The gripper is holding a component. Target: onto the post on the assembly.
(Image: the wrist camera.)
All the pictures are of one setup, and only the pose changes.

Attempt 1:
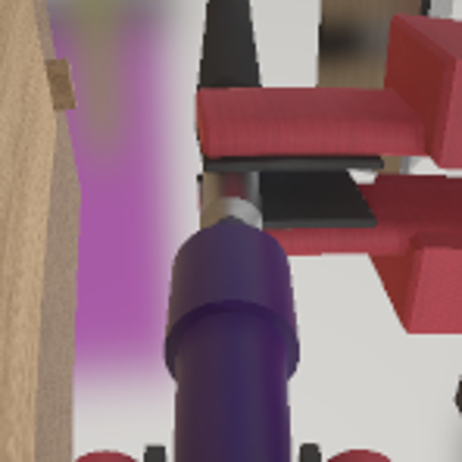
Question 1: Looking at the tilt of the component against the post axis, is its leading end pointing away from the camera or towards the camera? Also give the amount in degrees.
0°

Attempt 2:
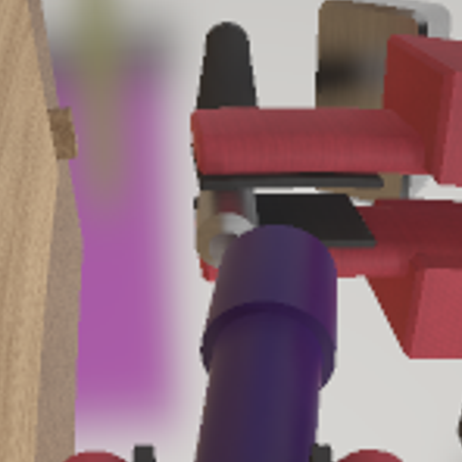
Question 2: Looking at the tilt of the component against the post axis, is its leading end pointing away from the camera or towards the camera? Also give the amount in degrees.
towards, 3°

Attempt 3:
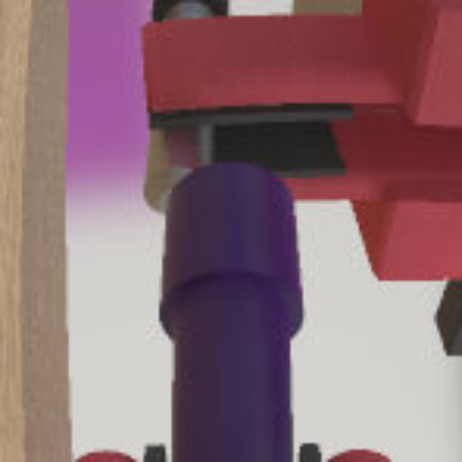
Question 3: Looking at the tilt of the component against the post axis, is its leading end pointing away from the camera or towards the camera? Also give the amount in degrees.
0°

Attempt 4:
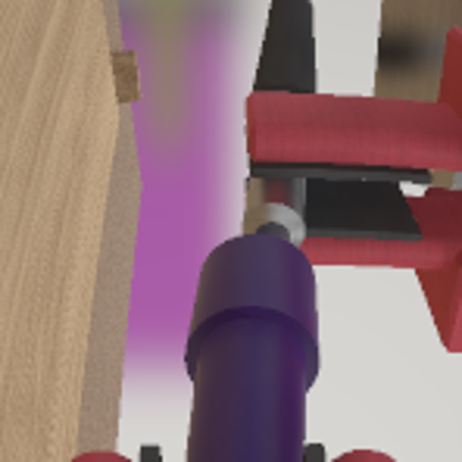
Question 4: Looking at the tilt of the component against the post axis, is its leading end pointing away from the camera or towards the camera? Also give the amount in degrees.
away, 2°

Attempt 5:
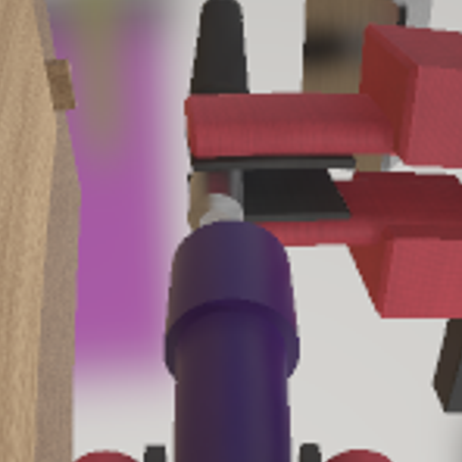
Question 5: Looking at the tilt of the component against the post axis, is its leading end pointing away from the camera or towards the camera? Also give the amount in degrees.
towards, 1°

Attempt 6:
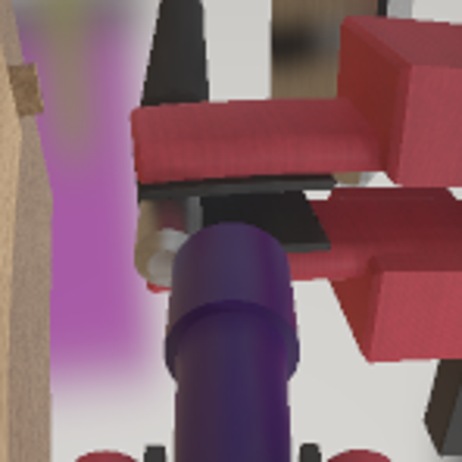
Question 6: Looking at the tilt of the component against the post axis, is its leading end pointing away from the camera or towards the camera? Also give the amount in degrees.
0°

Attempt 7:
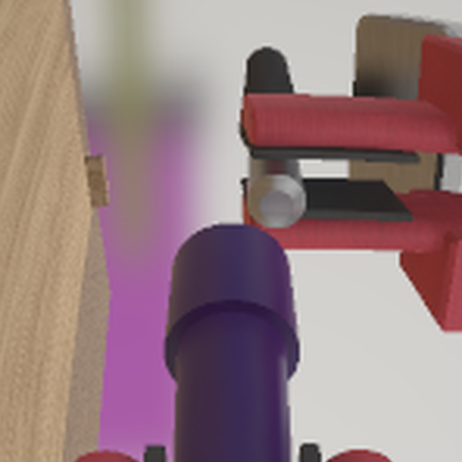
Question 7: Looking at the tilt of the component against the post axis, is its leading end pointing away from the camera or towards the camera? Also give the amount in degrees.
towards, 9°

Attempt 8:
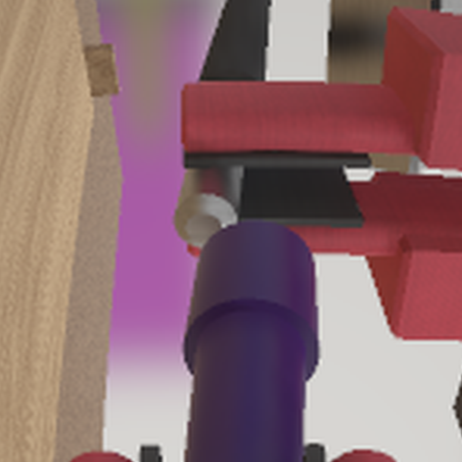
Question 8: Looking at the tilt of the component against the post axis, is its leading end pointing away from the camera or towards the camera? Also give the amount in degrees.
0°
